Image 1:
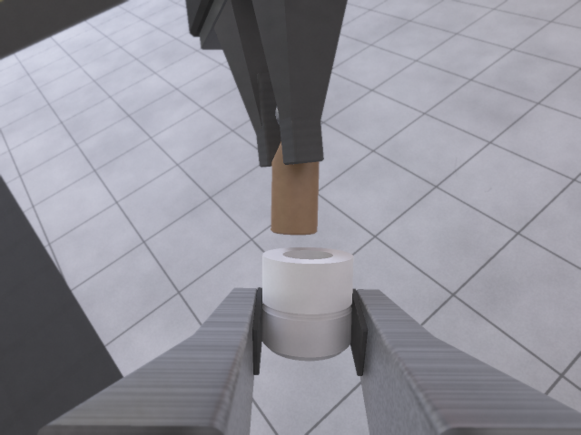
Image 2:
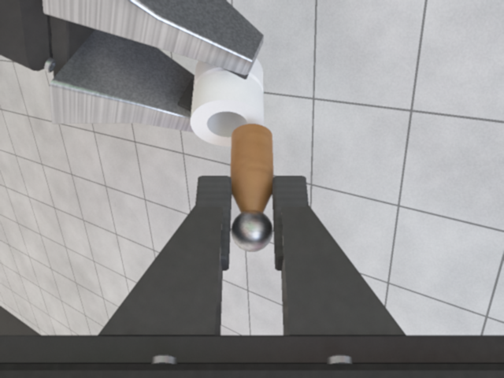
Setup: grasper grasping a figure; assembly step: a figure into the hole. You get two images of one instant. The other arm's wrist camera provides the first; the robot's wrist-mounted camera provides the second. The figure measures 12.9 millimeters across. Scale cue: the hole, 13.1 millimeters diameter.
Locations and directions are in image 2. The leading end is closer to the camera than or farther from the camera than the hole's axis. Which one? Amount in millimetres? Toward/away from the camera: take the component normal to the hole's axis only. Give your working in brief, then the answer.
Image 2: leading end at [251, 135], hole at [227, 124]
Image 1: leading end at [294, 232], hole at [307, 254]
Let g be the gap along the axis, d the offset away from image 2's camera, and s the offset to the right in image 2
s ≈ 7.8 mm
In image 2 it looks 2.9 mm out along the axis: 0.78 g + 0.62 d - 0.02 s = 2.9
In image 1 it looks -3.9 mm across the axis (right is positive): 0.93 d - 0.37 s = -3.9
Solving: g = 4.8 mm, d = -1.1 mm
Final answer: 1.1 mm closer

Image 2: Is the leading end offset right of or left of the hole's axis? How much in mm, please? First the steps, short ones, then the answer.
Leading end at [251, 135], hole at [227, 124]
Gap along the axis ≈ 4.9 mm
Pushed straight in, it lands at [251, 123]
Its miss has a component of 24.5 px right
Scale that way ≈ 3.13 px/mm
Offset = 24.5 / 3.13 = 7.8 mm
Final answer: 7.8 mm right

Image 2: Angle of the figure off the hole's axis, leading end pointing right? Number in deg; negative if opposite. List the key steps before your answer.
Leading end at [251, 135]
30 mm back along its center line: [252, 222]
If it were straight, that would be at [251, 222]
The difference has a component of 0.2 px right
At about 3.61 px/mm, that's 0.2 / 3.61 = 0.1 mm
Its rear end leans asin(0.1 / 30) = 0° that way
Final answer: 0

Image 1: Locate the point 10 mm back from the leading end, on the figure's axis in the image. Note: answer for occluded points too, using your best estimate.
[294, 196]

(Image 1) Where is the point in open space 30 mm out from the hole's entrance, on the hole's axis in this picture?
[310, 137]

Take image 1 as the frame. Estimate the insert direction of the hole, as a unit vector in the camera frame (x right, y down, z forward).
[-0.01, 1.00, 0.08]

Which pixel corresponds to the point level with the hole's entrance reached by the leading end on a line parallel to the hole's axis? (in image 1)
[293, 249]
